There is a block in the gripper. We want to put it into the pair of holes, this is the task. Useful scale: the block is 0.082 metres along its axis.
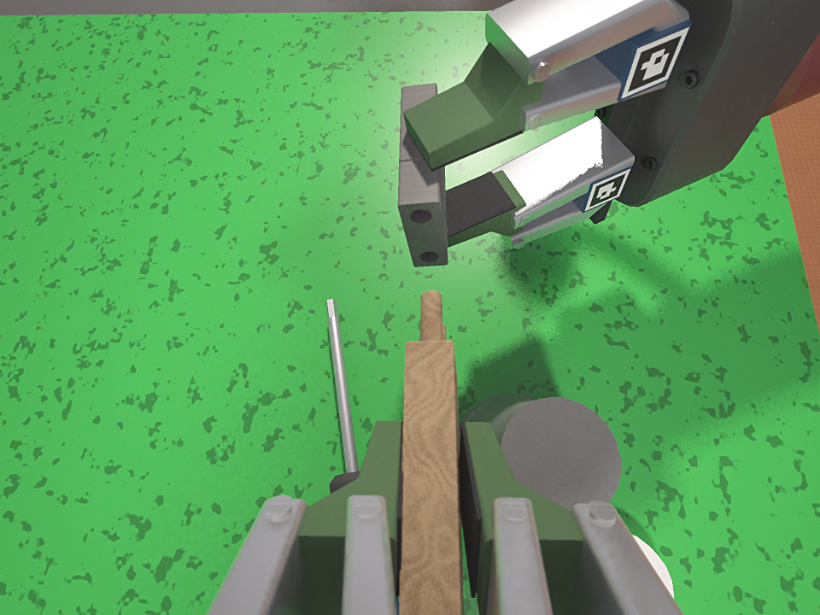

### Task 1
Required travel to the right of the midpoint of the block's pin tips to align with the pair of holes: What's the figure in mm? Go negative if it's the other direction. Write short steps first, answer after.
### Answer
Tip at x=434, y=310, pair of holes at x=425, y=238
Gap along the axis ≈ 25.9 mm
Pushed straight in, it lands at x=433, y=233
Its miss has a component of 7.9 px to the right
Scale that way ≈ 3.28 px/mm
Offset = 7.9 / 3.28 = 2.4 mm
Answer: -2.4
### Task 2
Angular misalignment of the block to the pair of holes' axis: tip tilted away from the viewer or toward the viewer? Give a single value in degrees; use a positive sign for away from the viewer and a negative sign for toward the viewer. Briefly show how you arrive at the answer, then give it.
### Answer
If it were straight, the block would be seen about 65° from end-on
It's seen about 67° from end-on
Its tail end leans 67 - 65 = 2° away from the viewer, so its tip points toward the viewer
Answer: -2
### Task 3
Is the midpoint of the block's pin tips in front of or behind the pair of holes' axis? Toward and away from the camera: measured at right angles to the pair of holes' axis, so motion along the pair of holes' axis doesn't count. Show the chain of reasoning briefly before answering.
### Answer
Tip at x=434, y=310, pair of holes at x=425, y=238
Gap along the axis ≈ 25.9 mm
Pushed straight in, it lands at x=433, y=233
Its miss has a component of 4.7 px toward the viewer
Scale that way ≈ 1.9 px/mm
Offset = 4.7 / 1.9 = 2.5 mm
Answer: In front
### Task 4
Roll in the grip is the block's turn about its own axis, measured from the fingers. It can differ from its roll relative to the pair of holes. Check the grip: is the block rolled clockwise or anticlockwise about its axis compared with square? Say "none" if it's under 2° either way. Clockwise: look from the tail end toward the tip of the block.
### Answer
Anticlockwise
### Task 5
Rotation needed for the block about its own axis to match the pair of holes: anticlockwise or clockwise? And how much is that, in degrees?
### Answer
1° anticlockwise
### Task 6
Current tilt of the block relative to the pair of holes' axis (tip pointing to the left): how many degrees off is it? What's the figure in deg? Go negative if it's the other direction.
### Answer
0
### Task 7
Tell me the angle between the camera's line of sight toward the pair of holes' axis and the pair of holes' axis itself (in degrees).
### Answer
55
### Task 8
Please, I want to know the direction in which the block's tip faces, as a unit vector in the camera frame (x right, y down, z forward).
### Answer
[0.01, -0.91, 0.42]
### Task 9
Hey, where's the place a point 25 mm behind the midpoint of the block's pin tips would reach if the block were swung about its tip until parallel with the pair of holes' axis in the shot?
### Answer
x=435, y=401
